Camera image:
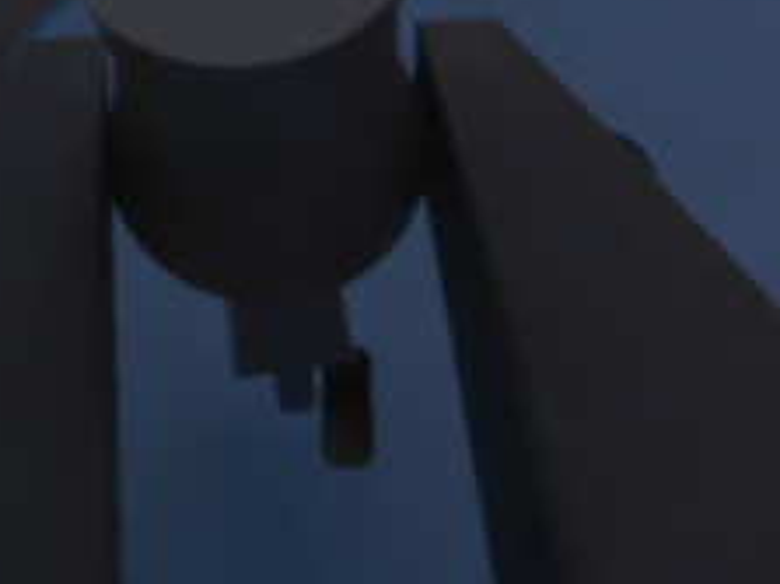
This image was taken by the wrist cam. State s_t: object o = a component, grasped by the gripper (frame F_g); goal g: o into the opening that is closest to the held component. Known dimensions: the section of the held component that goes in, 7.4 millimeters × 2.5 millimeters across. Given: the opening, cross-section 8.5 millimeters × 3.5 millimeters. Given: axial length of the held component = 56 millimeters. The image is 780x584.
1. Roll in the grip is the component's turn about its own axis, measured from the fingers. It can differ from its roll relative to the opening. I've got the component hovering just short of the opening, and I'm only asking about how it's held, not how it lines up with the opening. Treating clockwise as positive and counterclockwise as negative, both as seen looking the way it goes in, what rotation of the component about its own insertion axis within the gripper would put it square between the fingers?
5°
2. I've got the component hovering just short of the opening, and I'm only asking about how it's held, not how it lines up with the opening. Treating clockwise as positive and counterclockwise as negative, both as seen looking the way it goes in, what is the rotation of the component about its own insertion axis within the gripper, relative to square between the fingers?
-5°
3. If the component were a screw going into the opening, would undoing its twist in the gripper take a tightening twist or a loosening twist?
It would take a tightening twist of 5 degrees.
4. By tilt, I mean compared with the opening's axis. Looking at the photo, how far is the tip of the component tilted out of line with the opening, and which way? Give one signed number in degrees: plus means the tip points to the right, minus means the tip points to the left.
4°
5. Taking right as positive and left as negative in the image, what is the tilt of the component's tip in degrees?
4°
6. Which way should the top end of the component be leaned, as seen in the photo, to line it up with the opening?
Right
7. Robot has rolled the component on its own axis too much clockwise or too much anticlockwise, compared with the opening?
anticlockwise
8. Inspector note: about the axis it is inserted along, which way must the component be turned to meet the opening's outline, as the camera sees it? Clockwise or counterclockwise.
clockwise
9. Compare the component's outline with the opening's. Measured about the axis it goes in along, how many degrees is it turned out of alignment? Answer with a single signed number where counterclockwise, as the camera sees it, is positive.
+10 degrees
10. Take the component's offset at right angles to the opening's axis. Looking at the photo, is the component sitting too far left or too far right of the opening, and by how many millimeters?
Too far left, 4.1 mm
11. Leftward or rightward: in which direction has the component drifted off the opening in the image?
Leftward
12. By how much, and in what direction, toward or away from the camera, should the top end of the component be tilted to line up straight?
3° toward the camera
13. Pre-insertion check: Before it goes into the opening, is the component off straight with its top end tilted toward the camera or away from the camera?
Its top end is tilted 3° away from the camera.
